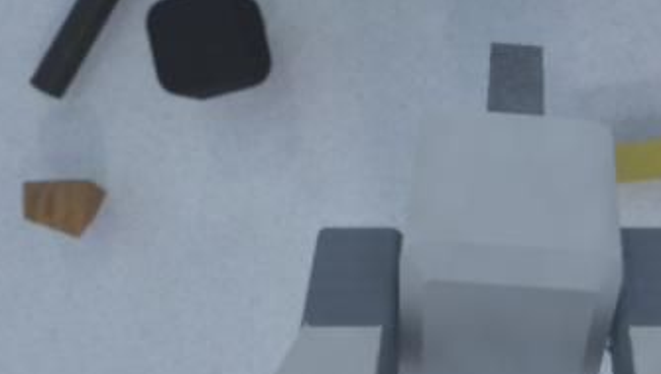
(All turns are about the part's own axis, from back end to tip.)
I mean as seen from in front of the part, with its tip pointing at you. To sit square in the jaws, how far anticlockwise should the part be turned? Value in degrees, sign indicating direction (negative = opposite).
-5
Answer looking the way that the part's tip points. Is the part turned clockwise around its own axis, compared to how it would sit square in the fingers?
Yes
